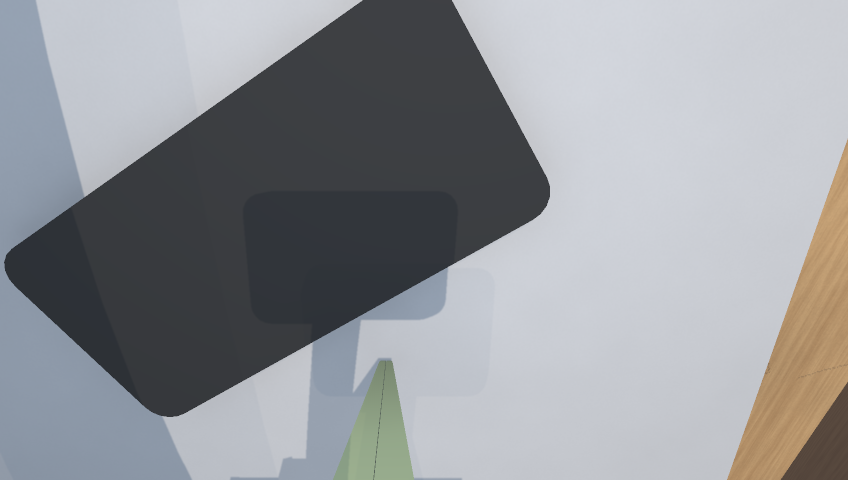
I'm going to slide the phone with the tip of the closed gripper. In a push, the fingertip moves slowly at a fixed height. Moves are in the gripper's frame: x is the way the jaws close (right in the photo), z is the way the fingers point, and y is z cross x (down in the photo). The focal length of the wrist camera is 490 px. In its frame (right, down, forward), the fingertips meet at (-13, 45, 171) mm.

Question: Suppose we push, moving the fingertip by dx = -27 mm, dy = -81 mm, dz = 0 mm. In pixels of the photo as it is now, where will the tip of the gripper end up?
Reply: (288, 135)

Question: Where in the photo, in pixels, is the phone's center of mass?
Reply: (274, 228)

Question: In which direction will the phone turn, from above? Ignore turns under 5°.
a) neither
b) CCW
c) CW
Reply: b
